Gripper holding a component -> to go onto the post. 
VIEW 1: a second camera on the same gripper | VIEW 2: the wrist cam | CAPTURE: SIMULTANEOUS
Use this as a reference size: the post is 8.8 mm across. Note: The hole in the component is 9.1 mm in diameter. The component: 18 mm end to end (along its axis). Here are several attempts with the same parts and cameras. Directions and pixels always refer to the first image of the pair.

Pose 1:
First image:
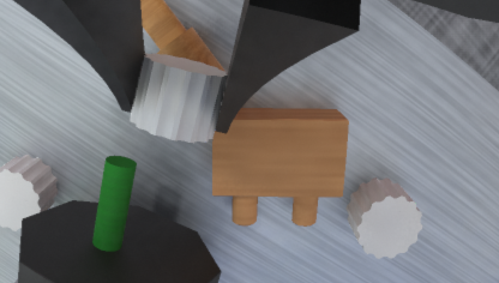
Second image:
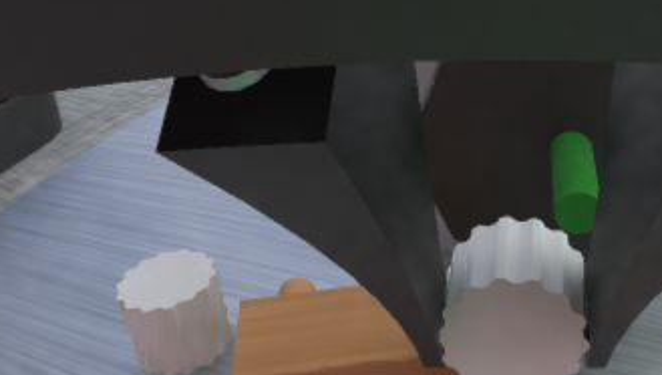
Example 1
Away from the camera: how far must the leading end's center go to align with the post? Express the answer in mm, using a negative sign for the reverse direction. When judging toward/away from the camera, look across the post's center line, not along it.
-4.8
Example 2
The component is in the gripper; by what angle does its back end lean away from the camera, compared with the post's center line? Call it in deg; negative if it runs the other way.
-1
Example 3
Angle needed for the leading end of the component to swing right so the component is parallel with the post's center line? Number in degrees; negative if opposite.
2
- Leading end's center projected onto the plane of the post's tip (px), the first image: (163, 163)

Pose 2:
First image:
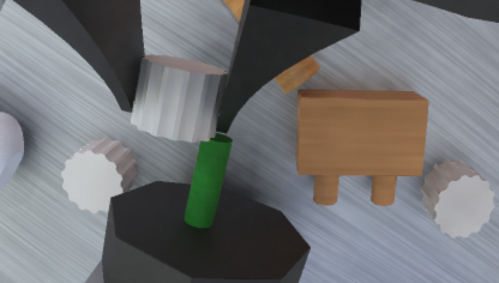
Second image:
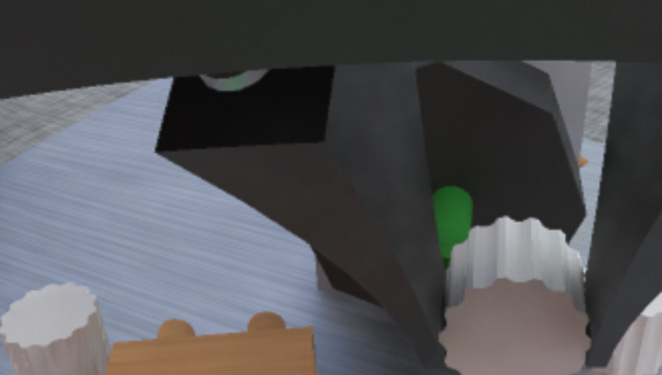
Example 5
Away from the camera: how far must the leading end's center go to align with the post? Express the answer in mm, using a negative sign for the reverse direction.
-0.1
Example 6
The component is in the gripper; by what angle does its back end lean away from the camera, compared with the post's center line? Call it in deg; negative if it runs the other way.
0
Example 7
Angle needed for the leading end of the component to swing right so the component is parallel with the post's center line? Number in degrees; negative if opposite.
0
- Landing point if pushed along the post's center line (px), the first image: (172, 127)

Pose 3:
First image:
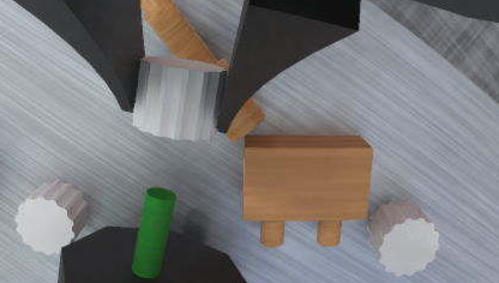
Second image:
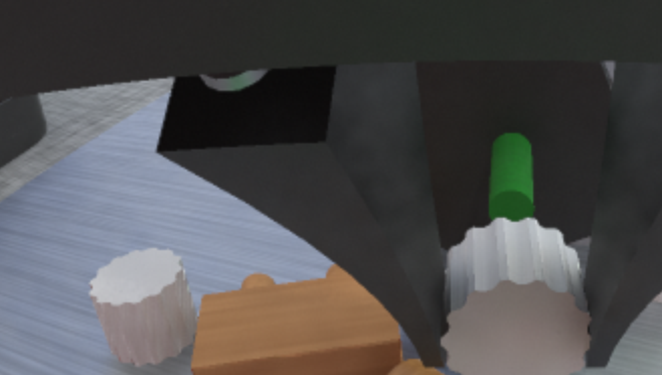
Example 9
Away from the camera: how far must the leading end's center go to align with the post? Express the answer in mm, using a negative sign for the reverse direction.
-2.0
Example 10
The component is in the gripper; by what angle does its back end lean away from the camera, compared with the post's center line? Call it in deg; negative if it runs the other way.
0
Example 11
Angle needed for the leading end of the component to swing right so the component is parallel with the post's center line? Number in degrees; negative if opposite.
-3
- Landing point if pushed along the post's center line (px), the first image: (161, 191)
